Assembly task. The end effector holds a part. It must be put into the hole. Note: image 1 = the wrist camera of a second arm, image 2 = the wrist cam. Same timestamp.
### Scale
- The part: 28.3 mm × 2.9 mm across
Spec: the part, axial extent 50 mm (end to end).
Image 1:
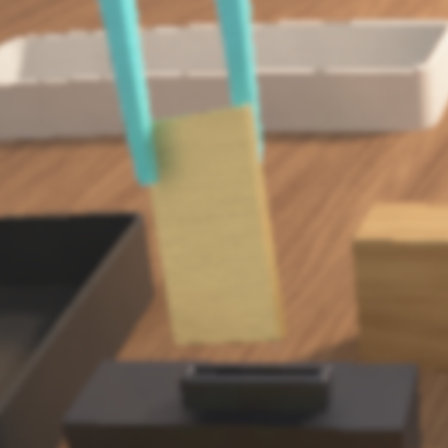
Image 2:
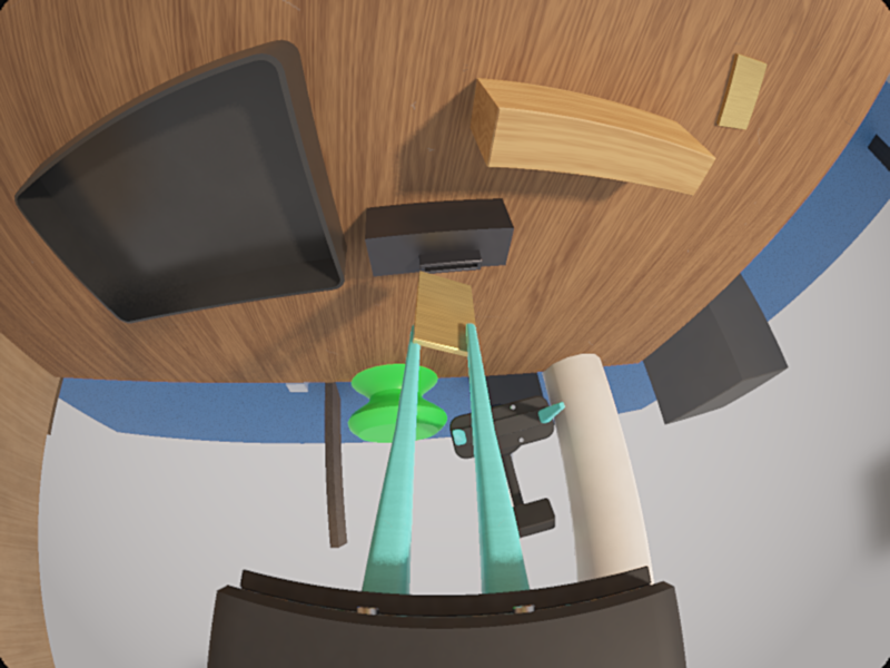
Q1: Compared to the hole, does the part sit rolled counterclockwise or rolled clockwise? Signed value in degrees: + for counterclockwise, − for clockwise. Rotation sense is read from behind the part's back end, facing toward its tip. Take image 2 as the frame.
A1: -20

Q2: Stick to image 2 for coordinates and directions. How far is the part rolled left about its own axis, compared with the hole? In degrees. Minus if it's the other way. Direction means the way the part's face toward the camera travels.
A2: -20

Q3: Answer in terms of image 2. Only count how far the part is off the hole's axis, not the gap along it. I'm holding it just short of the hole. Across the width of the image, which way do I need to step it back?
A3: To the right.

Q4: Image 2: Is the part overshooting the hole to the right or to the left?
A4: left

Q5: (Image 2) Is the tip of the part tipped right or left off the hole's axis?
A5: Right

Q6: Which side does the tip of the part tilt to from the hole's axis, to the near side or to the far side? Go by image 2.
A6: Far side

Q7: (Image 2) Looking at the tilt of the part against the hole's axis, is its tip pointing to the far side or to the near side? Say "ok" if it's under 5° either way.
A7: Far side

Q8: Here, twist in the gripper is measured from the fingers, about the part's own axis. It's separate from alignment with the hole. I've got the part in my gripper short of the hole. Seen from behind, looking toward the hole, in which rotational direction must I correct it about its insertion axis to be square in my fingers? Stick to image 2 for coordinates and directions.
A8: Counter-clockwise
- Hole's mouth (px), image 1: (253, 370)
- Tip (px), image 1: (229, 341)
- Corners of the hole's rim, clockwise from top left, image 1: (193, 365), (319, 367), (316, 375), (189, 373)
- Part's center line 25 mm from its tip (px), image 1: (212, 228)
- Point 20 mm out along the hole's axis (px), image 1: (244, 288)
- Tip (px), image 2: (445, 280)
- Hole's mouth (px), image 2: (451, 267)
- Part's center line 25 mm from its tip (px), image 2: (445, 310)
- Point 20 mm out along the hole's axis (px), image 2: (456, 297)
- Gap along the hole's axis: 7.6 mm
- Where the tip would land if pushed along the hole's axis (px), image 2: (443, 269)
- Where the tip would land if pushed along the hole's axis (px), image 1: (233, 372)

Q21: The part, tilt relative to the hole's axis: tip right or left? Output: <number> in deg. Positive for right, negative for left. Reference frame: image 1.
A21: 2

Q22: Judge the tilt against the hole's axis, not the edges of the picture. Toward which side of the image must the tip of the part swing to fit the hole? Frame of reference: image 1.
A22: Left

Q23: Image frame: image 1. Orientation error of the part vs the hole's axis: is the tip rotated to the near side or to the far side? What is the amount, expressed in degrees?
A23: 17° to the near side

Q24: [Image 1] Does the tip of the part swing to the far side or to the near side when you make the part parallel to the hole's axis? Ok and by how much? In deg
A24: 17° to the far side
